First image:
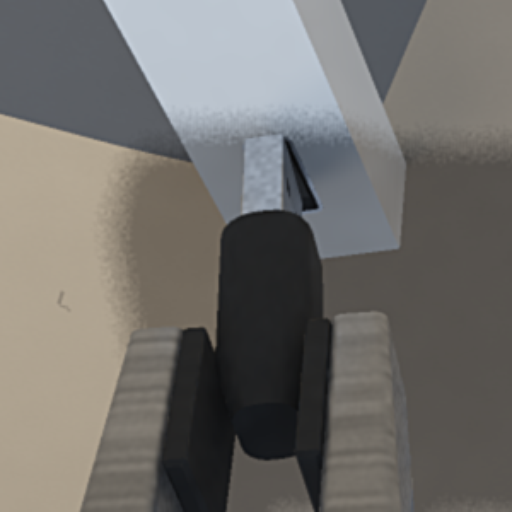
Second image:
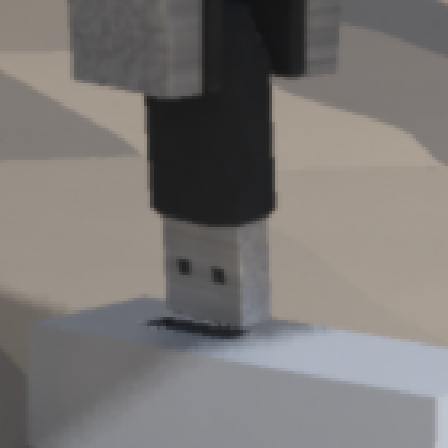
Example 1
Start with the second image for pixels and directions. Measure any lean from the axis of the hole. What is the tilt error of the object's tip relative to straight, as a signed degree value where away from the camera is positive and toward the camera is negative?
+6°
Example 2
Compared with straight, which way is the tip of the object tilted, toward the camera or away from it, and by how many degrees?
Away from the camera, 6°
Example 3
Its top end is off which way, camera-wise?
Toward the camera.
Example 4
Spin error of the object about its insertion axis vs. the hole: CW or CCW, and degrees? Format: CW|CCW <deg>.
CW 7
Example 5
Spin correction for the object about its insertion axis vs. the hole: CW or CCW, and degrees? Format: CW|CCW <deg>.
CCW 7
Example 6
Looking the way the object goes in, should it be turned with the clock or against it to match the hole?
Against it
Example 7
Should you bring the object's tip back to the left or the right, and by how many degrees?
The left, 4°
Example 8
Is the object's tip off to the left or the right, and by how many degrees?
The right, 4°
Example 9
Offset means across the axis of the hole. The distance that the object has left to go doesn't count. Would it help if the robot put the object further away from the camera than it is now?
Yes
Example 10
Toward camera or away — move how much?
2.1 mm away from the camera.
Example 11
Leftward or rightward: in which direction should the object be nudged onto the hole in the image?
Leftward
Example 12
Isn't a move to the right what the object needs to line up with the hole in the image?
No
